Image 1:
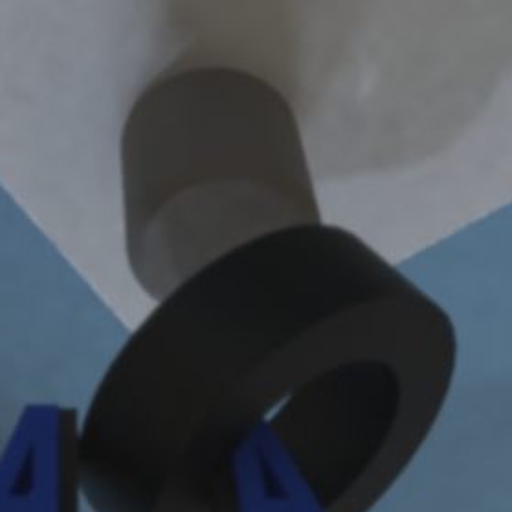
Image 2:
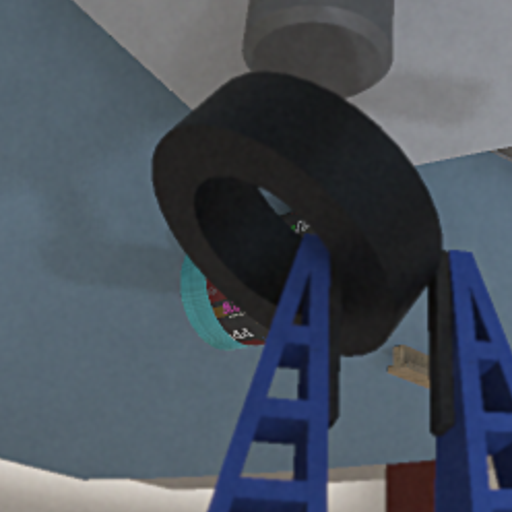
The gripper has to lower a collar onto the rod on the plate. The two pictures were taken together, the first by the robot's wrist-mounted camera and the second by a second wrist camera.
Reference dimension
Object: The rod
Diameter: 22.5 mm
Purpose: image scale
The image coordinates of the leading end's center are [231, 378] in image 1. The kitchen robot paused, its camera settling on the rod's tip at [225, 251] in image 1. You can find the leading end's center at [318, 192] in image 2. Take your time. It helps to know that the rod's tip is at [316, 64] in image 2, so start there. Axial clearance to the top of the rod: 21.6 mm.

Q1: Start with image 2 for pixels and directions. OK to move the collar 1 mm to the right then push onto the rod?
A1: No. That move goes the wrong way. Tilt the collar's back end 32° to the right and 12° further from the camera, pivoting on its leading end. Shift the collar 1 mm to the left. Then slide it straight on.
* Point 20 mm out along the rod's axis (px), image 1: [243, 365]
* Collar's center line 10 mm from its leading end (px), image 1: [295, 443]
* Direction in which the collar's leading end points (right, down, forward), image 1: [-0.54, -0.54, 0.64]
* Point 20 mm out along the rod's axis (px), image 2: [308, 182]
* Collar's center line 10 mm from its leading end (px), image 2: [273, 240]
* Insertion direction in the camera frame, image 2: [0.01, -0.91, 0.42]
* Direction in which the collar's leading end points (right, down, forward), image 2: [0.52, -0.65, 0.55]
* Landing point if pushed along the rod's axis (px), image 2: [326, 63]
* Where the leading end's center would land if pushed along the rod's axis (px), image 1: [213, 254]
